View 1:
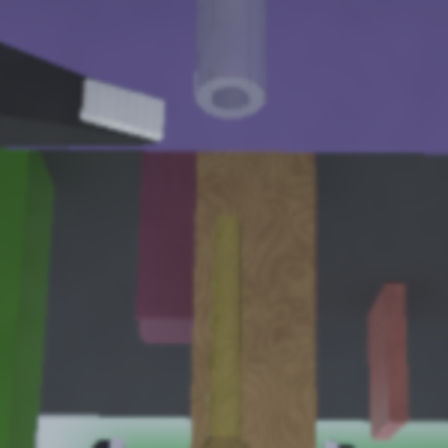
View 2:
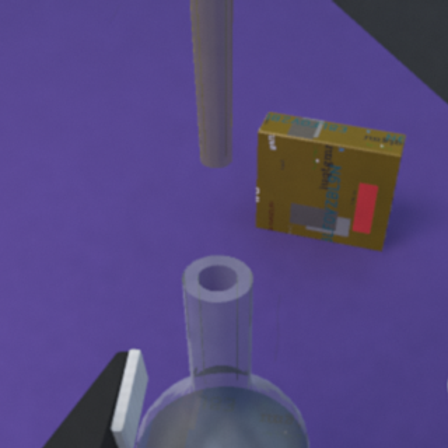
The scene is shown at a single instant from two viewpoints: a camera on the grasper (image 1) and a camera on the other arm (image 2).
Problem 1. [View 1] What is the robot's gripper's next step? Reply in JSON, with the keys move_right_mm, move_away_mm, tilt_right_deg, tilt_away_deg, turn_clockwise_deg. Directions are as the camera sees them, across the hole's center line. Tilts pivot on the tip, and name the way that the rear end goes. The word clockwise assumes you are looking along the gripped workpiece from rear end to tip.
{"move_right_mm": 0.0, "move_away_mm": -0.4, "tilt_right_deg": 0, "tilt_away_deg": 0, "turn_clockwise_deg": 0}
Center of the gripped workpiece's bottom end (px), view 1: [228, 220]
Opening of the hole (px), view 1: [230, 98]
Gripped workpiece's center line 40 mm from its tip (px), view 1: [224, 431]
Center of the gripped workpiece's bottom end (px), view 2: [216, 159]
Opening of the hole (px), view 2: [217, 277]
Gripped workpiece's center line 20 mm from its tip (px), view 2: [212, 32]
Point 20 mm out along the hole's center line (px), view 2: [214, 187]
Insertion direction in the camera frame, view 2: [-0.05, 0.69, 0.72]
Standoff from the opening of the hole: 25.1 mm
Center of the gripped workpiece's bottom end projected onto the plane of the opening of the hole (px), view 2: [219, 277]
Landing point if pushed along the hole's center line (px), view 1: [230, 99]
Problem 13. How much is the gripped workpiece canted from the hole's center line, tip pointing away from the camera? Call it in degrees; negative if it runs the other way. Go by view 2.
0
